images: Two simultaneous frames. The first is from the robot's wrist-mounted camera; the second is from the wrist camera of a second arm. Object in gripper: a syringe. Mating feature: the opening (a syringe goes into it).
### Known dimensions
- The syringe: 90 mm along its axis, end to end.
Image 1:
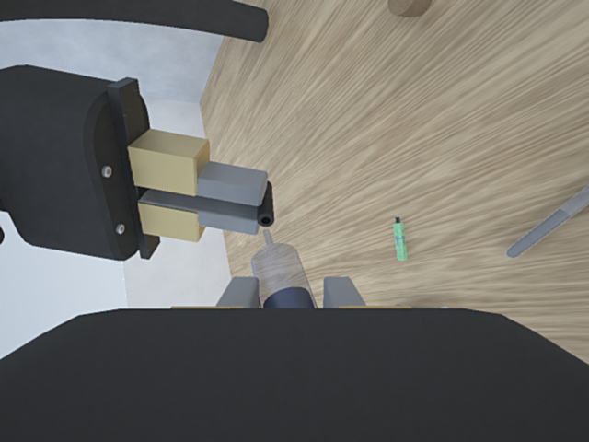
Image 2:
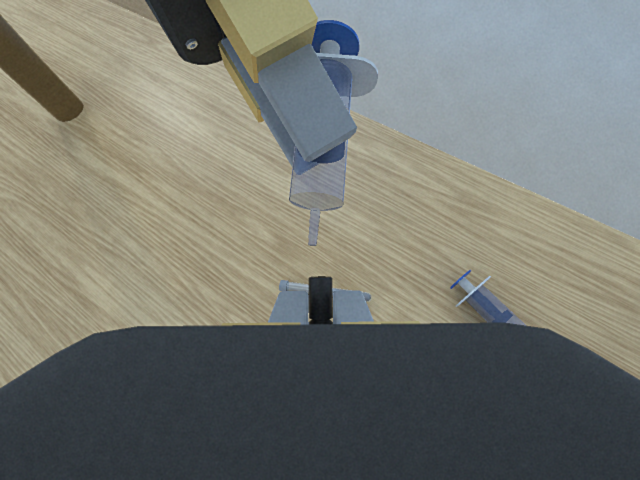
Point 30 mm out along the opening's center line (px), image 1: (267, 263)
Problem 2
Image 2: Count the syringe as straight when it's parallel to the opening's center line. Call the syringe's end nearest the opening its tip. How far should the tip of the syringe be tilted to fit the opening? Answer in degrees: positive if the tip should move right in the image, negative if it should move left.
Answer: +5°
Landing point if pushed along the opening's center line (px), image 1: (265, 216)
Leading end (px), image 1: (266, 231)
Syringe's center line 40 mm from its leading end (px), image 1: (288, 305)
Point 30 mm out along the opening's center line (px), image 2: (319, 197)
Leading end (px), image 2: (312, 245)
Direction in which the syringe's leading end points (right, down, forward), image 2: [-0.08, 0.97, -0.23]
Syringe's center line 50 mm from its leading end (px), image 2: (323, 126)
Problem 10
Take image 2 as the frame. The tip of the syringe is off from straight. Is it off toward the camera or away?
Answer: toward
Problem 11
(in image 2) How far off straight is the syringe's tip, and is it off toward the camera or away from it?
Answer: 11°, toward the camera
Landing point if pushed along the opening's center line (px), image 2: (312, 277)
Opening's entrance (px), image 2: (320, 277)
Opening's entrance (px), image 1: (265, 220)
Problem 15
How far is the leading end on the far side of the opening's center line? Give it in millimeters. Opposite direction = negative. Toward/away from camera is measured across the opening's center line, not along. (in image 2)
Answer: -0.3
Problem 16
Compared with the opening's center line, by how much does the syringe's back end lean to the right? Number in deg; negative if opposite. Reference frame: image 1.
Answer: 11
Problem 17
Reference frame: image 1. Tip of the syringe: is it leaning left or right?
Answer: Left.
